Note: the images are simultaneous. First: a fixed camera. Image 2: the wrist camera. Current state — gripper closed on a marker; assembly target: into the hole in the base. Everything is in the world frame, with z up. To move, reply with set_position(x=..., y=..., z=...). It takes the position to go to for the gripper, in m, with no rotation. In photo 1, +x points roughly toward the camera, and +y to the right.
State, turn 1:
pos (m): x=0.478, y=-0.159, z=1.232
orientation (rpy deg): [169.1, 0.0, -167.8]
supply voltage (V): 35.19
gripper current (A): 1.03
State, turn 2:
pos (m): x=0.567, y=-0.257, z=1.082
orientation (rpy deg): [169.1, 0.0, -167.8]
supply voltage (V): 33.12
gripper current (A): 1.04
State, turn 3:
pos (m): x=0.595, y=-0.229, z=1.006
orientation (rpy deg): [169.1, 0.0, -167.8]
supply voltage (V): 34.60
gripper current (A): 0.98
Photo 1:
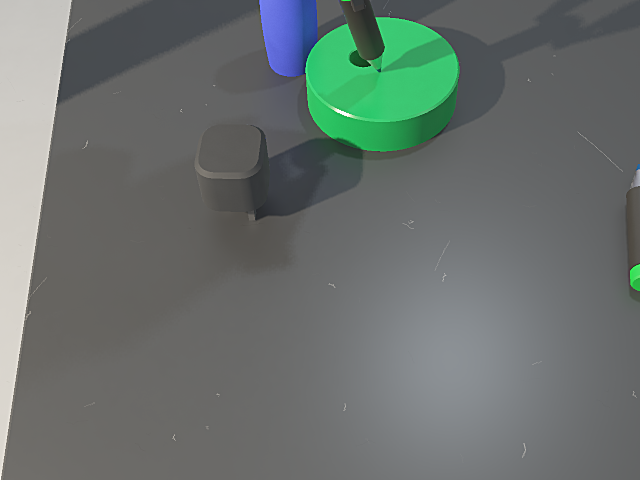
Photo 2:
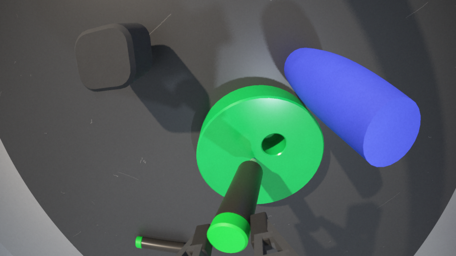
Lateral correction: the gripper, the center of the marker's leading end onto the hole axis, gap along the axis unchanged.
set_position(x=0.579, y=-0.239, z=1.006)
